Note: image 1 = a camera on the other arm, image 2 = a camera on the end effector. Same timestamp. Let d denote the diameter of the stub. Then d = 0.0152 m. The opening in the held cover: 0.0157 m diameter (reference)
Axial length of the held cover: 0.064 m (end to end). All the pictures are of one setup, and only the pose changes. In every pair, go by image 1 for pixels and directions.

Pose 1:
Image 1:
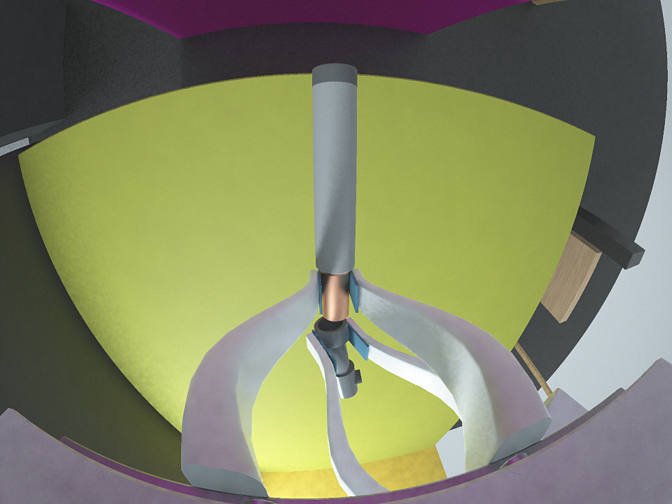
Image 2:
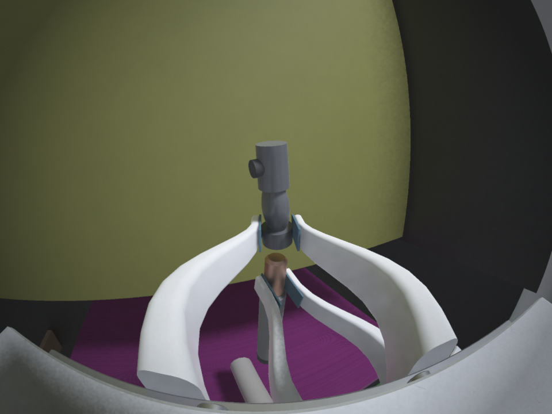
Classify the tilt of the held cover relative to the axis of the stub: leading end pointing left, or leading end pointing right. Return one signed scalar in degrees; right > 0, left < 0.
-10
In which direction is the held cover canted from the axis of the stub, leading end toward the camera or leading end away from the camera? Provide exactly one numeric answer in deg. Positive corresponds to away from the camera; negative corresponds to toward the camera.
1
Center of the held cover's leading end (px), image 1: (330, 323)
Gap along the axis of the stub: 9.1 mm

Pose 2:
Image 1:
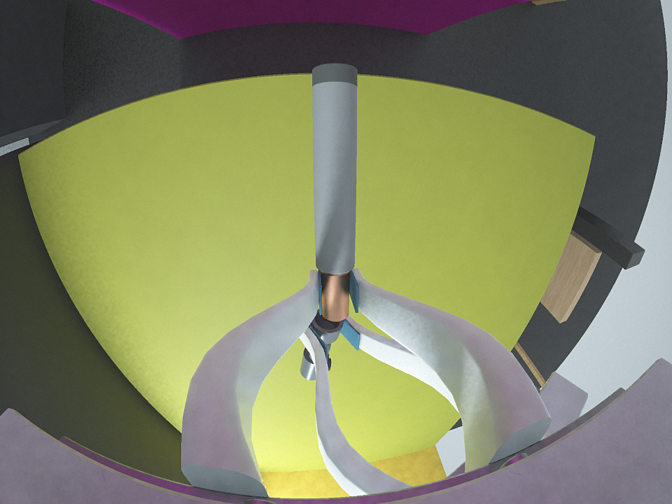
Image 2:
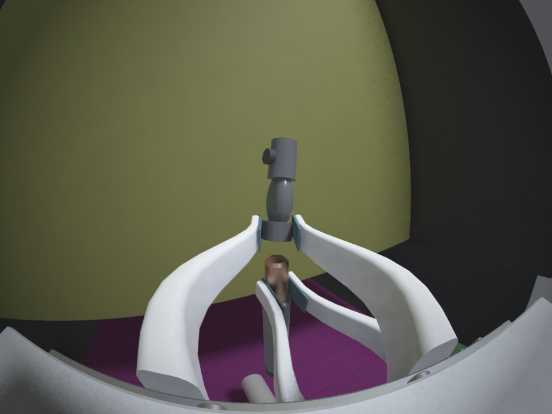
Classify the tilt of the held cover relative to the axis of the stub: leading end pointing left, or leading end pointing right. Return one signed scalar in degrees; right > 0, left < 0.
13
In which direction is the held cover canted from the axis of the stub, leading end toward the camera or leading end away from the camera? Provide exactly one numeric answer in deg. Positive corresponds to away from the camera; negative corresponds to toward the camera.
-12
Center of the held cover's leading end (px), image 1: (327, 319)
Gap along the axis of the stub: 8.9 mm

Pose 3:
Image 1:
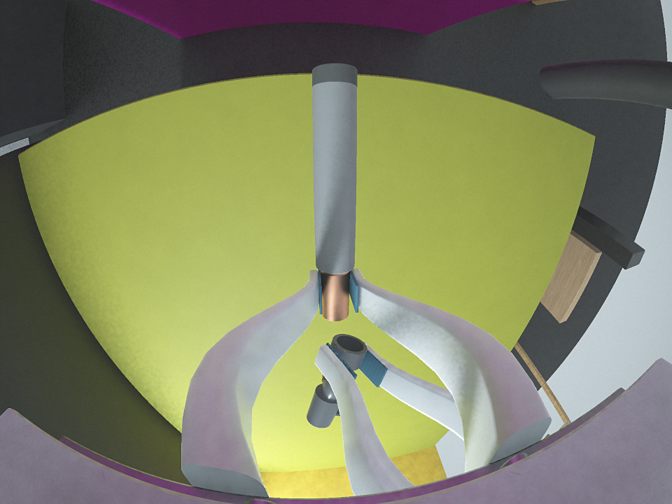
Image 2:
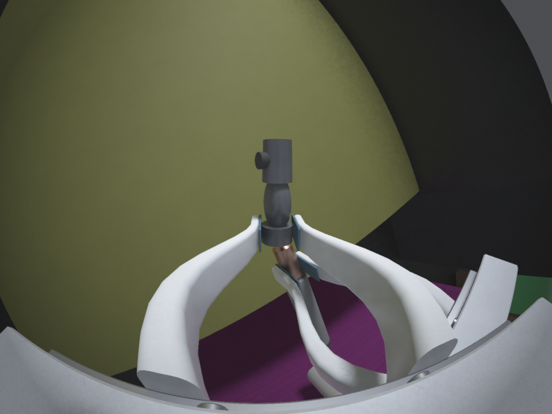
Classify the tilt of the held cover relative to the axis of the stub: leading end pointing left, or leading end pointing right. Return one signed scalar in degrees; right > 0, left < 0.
17
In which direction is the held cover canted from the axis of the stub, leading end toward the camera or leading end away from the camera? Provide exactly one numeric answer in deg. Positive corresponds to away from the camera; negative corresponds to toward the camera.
11
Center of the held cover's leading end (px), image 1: (350, 343)
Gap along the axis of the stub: 9.9 mm
